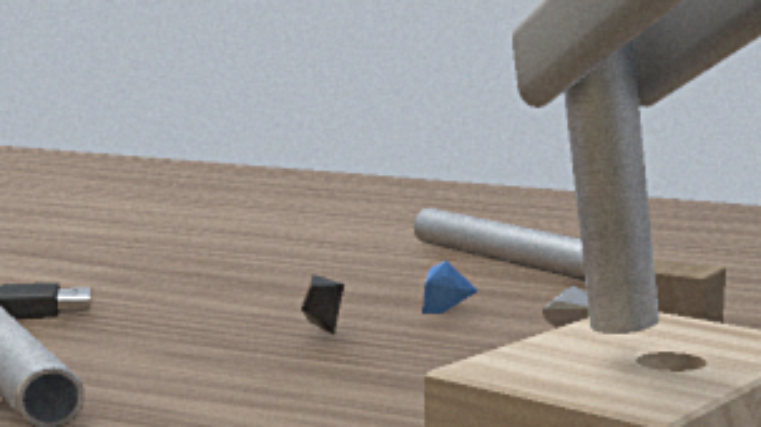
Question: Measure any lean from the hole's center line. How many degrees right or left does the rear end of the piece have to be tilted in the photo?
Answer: 7.4° right.

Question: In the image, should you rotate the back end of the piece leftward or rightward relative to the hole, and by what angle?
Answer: Rightward, 7.4°

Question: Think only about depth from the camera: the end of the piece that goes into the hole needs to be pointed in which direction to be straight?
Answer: Toward the camera

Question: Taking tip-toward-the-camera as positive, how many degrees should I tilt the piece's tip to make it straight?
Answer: 4.4 degrees

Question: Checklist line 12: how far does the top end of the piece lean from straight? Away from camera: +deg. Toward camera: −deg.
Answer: -4.4°

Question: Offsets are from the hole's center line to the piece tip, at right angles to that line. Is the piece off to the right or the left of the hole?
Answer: It's off to the left.

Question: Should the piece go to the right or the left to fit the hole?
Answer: It should go to the right.

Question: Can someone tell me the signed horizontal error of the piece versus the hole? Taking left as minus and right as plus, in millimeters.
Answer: -13 mm
